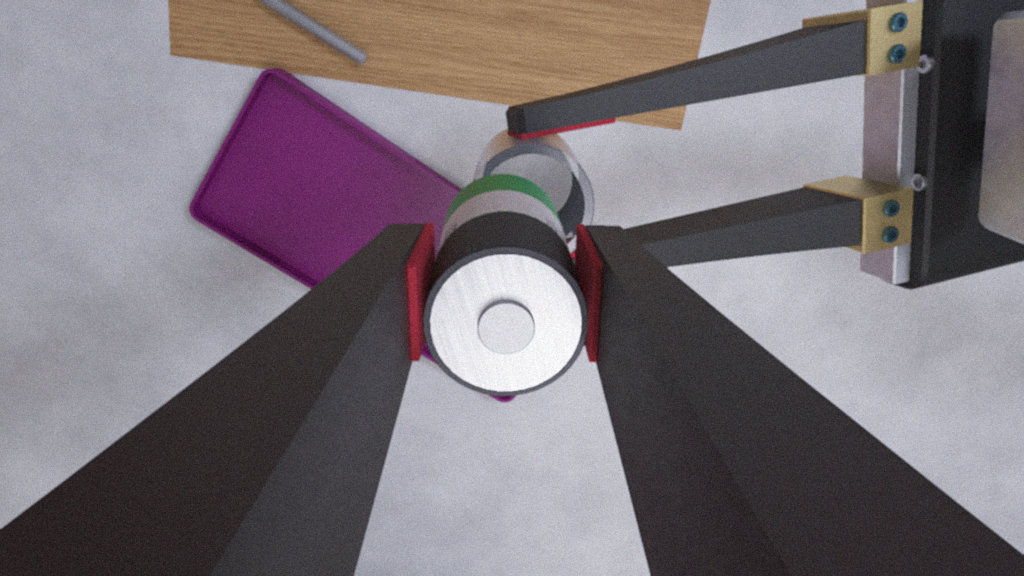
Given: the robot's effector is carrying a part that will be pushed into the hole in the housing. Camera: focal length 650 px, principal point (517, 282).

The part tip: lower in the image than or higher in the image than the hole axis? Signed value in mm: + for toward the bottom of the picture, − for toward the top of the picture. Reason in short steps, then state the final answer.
Tip at (502, 229), hole at (531, 207)
Gap along the axis ≈ 18.7 mm
Pushed straight in, it lands at (502, 210)
Its miss has a component of 2.2 px toward the bottom of the picture
Scale that way ≈ 3.85 px/mm
Offset = 2.2 / 3.85 = 0.6 mm
So: +0.6
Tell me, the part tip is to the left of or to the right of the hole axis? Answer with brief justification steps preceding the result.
Tip at (502, 229), hole at (531, 207)
Gap along the axis ≈ 18.7 mm
Pushed straight in, it lands at (502, 210)
Its miss has a component of 28.9 px left
Scale that way ≈ 3.94 px/mm
Offset = 28.9 / 3.94 = 7.3 mm
So: Left
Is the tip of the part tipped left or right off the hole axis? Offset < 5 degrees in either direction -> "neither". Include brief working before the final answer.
Tip at (502, 229)
50 mm back along its center line: (506, 325)
If it were straight, that would be at (500, 317)
The difference has a component of 5.8 px right
At about 6.45 px/mm, that's 5.8 / 6.45 = 0.9 mm
Its rear end leans asin(0.9 / 50) = 1° that way, so its tip points left
So: neither
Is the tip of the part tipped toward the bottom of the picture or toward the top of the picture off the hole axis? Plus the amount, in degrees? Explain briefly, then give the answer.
Tip at (502, 229)
50 mm back along its center line: (506, 325)
If it were straight, that would be at (500, 317)
The difference has a component of 8.5 px toward the bottom of the picture
At about 5.92 px/mm, that's 8.5 / 5.92 = 1.4 mm
Its rear end leans asin(1.4 / 50) = 2° that way, so its tip points toward the top of the picture
So: 2 degrees up
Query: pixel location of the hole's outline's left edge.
(478, 207)
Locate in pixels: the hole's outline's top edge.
(532, 154)
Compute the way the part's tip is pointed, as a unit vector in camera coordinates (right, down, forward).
[-0.03, -0.37, 0.93]
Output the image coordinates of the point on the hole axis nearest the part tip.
(534, 227)
